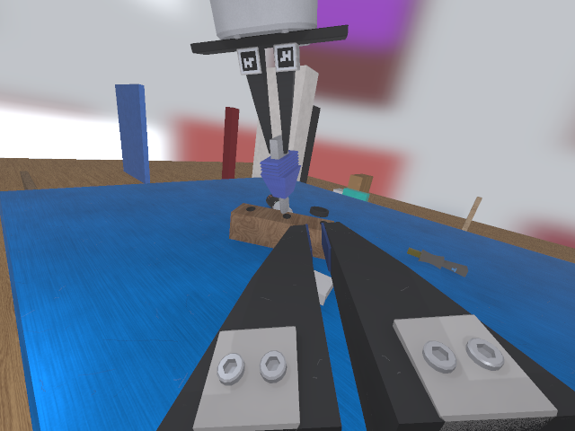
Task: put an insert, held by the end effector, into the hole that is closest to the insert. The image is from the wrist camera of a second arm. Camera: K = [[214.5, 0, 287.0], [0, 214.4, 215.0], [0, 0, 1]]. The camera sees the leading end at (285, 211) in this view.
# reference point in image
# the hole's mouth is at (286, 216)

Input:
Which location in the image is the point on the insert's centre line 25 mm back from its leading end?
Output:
(283, 192)

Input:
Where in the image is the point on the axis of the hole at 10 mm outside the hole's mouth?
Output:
(288, 208)

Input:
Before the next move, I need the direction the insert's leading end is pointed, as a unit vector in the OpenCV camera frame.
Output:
[0.07, 0.83, 0.55]

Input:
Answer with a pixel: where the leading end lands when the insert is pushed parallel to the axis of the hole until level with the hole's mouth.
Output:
(284, 214)

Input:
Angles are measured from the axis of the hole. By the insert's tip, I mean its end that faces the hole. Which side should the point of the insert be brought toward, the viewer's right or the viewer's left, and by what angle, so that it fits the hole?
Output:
The viewer's left, 12°

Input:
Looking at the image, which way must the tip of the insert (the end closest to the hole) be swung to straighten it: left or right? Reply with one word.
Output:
left

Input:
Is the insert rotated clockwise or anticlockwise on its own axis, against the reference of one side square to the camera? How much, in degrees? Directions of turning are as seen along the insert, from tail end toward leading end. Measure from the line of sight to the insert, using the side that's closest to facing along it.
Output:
Hard to tell from this view: probably between 45 degrees clockwise and 11 degrees clockwise. A closer look or another angle would help.

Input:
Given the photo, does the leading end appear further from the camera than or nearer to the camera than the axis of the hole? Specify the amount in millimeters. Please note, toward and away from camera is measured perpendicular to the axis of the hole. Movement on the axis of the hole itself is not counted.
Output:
Hard to tell from this view: probably between 1 mm further and 15 mm further. I'd look again from closer, or from another side.

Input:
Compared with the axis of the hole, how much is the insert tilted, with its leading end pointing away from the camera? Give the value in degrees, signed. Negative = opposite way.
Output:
14

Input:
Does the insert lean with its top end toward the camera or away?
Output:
toward

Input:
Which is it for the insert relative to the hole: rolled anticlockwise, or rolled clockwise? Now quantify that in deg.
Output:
Can't tell exactly from this view: probably between 49 degrees clockwise and 15 degrees clockwise. A closer look or another angle would help.

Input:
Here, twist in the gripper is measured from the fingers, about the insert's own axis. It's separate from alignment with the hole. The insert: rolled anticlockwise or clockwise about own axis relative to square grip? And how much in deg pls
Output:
Hard to tell from this view: probably between 46 degrees clockwise and 12 degrees clockwise. I'd look again from closer, or from another side.
